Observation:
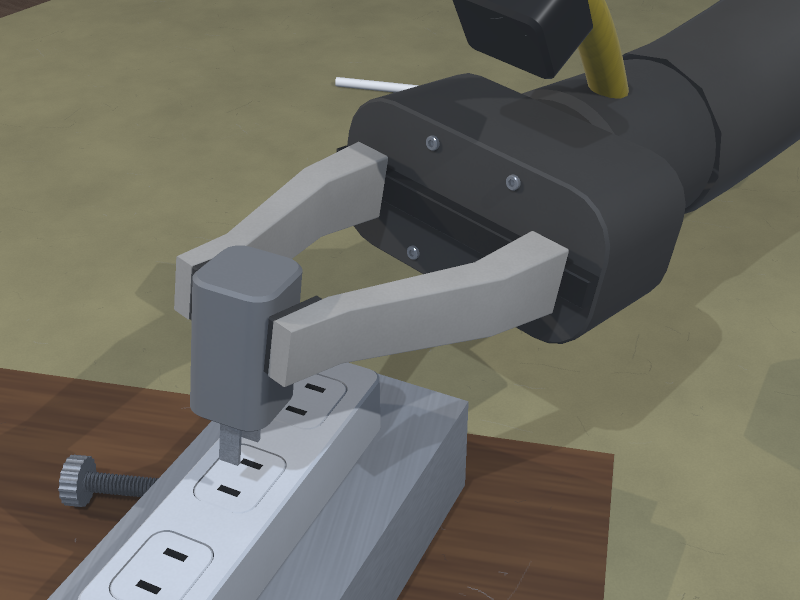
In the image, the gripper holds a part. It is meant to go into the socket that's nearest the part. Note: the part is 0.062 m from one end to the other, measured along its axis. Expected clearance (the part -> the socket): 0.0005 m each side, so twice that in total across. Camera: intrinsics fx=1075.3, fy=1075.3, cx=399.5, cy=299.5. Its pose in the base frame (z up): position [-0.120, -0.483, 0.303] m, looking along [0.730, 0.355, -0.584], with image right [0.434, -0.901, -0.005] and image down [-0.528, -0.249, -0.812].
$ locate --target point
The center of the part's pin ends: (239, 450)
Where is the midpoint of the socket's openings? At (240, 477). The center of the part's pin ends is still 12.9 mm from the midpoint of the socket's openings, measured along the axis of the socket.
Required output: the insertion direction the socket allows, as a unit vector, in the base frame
[0.00, 0.00, -1.00]

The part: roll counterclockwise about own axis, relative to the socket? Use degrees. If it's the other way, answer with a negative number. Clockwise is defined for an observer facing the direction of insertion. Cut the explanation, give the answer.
+5

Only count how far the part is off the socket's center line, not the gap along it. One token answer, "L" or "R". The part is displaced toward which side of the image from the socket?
R

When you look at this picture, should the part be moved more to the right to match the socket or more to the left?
left

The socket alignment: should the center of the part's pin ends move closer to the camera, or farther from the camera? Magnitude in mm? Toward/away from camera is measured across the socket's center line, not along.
Farther, 1.9 mm

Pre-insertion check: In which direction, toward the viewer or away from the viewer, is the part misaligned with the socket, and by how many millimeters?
Toward the viewer, 1.9 mm

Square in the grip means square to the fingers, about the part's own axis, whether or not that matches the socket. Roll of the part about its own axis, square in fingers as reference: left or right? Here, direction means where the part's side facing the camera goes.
Right

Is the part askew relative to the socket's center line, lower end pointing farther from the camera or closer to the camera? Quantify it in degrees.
Closer, 4°

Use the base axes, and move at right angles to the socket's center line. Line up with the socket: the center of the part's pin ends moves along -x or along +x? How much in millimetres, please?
+x, 1.0 mm

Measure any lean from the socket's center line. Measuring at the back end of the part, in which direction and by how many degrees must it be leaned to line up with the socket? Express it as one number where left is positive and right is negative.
+8°

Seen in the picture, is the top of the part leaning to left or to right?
right

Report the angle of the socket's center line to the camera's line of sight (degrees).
46°

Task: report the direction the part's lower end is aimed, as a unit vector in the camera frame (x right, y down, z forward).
[-0.11, 0.86, 0.50]

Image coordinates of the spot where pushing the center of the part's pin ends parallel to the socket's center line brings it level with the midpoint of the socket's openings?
(243, 481)
